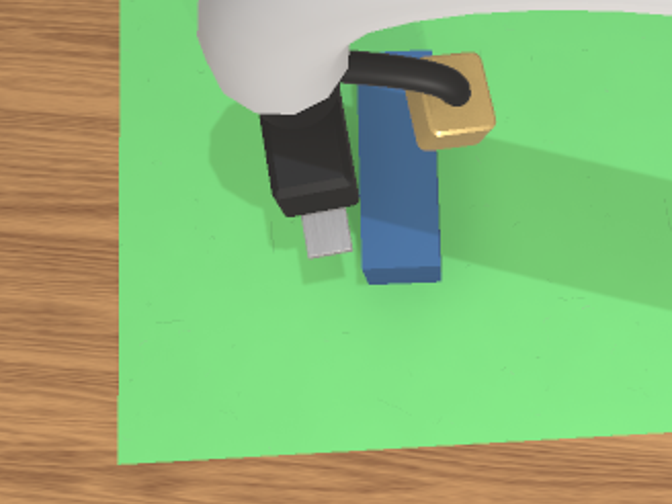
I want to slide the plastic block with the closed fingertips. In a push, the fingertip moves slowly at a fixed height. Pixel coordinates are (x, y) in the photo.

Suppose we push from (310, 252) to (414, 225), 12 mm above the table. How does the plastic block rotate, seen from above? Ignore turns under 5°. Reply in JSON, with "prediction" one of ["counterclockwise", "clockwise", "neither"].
{"prediction": "counterclockwise"}
